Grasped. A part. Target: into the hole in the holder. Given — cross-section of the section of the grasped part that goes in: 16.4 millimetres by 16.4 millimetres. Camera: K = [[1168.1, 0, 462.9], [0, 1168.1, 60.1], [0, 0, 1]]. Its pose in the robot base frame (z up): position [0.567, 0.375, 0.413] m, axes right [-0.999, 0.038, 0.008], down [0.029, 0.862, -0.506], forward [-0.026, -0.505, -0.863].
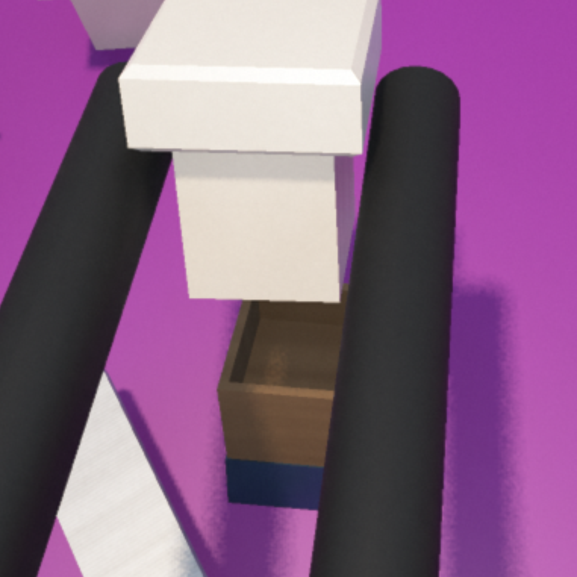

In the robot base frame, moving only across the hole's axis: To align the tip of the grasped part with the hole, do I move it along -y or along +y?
-y

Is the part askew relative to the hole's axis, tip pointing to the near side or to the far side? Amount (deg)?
10 deg to the near side

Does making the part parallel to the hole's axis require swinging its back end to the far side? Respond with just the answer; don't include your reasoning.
No

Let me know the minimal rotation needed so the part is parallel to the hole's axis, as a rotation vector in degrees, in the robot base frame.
[-10, -1, -1]

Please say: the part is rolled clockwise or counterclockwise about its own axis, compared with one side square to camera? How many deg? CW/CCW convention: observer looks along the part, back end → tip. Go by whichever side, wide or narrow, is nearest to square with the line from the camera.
12 deg clockwise

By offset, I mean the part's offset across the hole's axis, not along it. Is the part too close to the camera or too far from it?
Too close

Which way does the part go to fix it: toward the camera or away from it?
Away from the camera, 10.2 mm.

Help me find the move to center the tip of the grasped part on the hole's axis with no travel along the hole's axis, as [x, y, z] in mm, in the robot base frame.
[-1.2, -9.7, -3.9]

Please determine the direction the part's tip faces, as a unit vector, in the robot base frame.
[0.03, 0.52, -0.85]

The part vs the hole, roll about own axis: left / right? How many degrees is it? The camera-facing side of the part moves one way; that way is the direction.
3 deg right

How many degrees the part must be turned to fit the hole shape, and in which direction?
3° clockwise

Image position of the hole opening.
(304, 335)

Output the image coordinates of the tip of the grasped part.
(276, 253)

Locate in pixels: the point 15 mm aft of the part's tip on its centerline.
(268, 142)

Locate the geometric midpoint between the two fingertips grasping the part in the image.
(278, 103)

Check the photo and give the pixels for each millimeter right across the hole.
7.4

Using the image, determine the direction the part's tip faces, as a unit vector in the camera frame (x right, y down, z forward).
[-0.02, 0.88, 0.47]

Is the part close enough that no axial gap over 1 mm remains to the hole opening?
No

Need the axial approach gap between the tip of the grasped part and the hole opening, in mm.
27.8

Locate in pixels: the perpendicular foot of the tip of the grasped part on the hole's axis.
(294, 189)

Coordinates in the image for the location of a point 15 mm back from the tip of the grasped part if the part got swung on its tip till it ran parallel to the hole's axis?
(268, 157)

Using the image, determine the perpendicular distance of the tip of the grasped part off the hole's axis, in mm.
10.5
